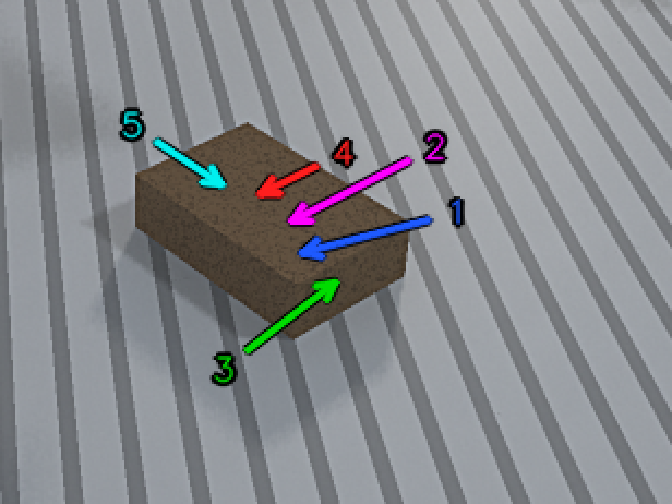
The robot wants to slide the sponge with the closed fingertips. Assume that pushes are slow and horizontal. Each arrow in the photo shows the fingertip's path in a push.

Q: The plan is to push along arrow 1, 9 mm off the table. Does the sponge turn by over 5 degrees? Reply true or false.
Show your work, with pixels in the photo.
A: The push goes from [428, 220] to [302, 252].
In the photo, it goes mostly left.
The center of mass is at [268, 224]. Projected to the push's height, it's at [268, 233].
The push's line passes below the center of mass.
Pushing left, below the center of mass, turns it clockwise.
Answer: true
